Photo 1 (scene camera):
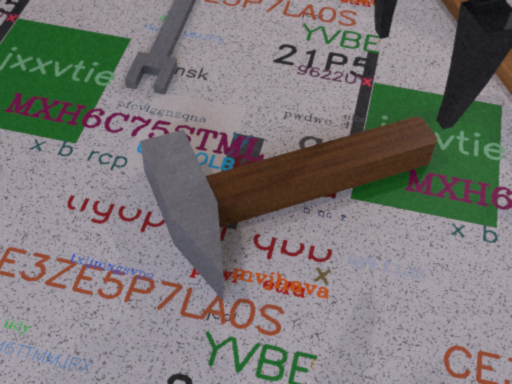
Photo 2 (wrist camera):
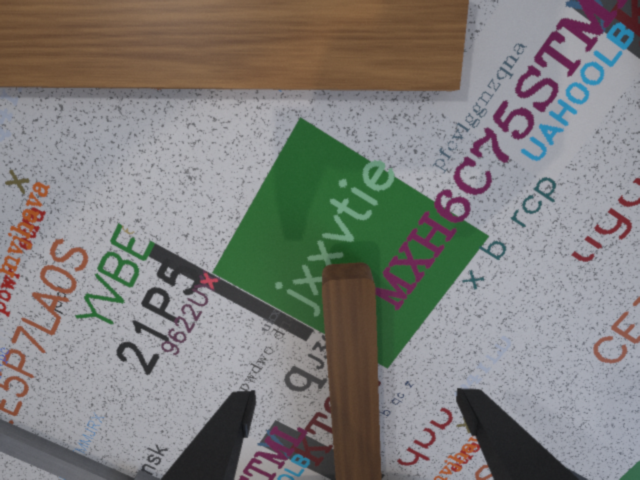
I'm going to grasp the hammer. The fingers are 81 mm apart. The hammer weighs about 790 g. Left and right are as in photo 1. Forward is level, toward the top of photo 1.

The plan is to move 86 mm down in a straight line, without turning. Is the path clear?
No.
